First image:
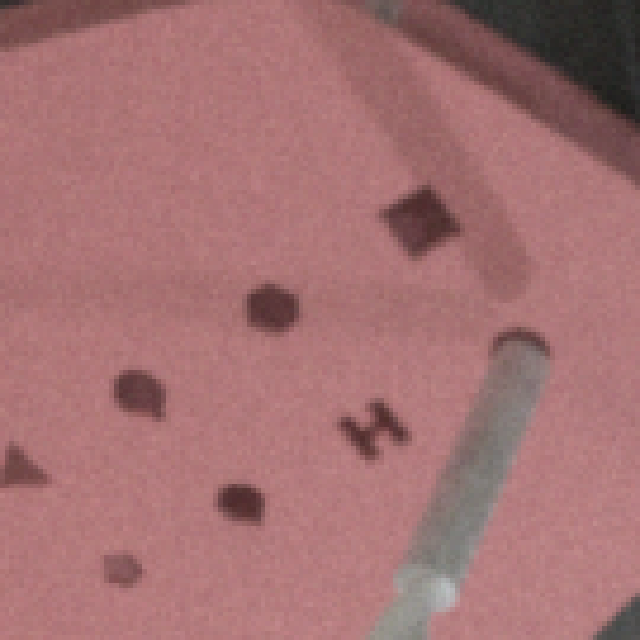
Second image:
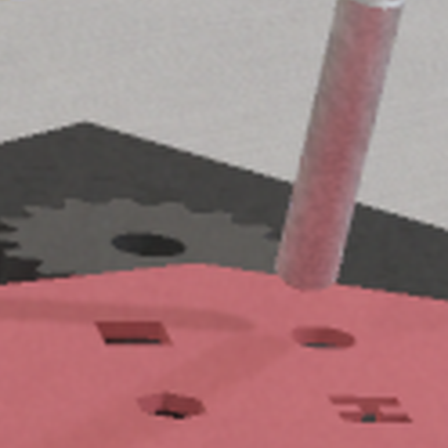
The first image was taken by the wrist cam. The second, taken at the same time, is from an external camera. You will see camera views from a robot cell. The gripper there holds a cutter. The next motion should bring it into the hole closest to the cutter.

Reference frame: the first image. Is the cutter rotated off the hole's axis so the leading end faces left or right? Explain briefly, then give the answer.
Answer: Leading end at (524, 360)
30 mm back along its center line: (454, 519)
If it were straight, that would be at (520, 490)
The difference has a component of 65.1 px left
At about 8.62 px/mm, that's 65.1 / 8.62 = 7.6 mm
Its tail end leans asin(7.6 / 30) = 15° that way, so its leading end points right
Answer: right
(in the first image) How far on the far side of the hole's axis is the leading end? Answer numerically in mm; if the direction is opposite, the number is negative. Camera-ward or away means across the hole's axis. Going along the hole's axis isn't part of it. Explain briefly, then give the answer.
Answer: The first image: leading end at (524, 360), hole at (520, 354)
The second image: leading end at (304, 276), hole at (322, 337)
Let g be the gap along the axis, d the offset away from the first image's camera, and s the offset to the right in the first image
s ≈ 0.5 mm
In the first image it looks 0.7 mm out along the axis: 0.5 g + 0.87 d = 0.7
In the second image it looks 7.2 mm out along the axis: 0.95 g - 0.1 d + 0.3 s = 7.2
Solving: g = 7.1 mm, d = -3.3 mm
Answer: -3.3
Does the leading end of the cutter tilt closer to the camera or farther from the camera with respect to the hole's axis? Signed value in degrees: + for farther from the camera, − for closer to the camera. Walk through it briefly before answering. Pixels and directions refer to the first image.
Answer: Leading end at (524, 360)
30 mm back along its center line: (454, 519)
If it were straight, that would be at (520, 490)
The difference has a component of 40.7 px farther from the camera
At about 6.94 px/mm, that's 40.7 / 6.94 = 5.9 mm
Its tail end leans asin(5.9 / 30) = 11° that way, so its leading end points closer to the camera
Answer: -11
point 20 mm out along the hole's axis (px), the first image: (517, 433)
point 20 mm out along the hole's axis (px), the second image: (339, 180)
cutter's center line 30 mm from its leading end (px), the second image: (354, 71)
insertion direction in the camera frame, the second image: [-0.11, 0.94, 0.33]
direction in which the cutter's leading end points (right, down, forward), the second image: [-0.20, 0.78, 0.60]
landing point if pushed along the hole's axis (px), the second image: (298, 331)
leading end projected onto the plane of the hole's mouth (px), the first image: (524, 334)
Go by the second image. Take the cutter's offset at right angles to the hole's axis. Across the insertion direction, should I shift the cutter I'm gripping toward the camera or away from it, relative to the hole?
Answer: I should shift it toward the camera.
